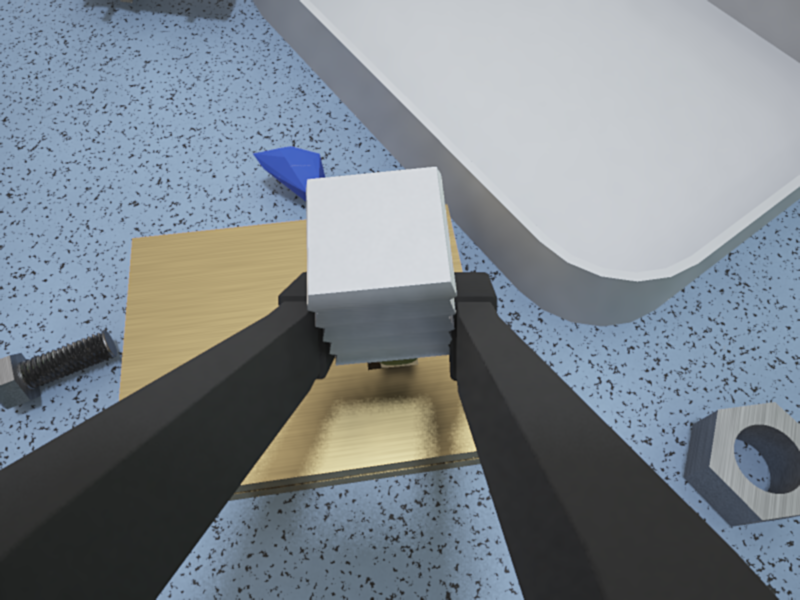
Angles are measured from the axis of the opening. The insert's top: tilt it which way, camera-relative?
Away from the camera.

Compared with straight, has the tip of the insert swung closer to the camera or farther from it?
farther

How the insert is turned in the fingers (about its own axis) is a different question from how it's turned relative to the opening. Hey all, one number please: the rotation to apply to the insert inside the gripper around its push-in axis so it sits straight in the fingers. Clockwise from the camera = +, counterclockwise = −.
6°

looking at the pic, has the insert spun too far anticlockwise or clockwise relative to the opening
clockwise

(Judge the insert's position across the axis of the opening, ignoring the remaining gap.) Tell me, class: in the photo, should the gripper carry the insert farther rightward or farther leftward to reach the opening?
It should carry it farther leftward.

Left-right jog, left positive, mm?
3.0 mm

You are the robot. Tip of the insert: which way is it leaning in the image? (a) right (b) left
a

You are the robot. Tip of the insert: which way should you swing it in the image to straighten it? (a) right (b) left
b

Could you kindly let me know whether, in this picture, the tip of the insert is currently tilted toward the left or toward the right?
The tip is tilted toward the right.

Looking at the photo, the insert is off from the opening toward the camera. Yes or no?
Yes

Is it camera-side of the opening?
Yes.
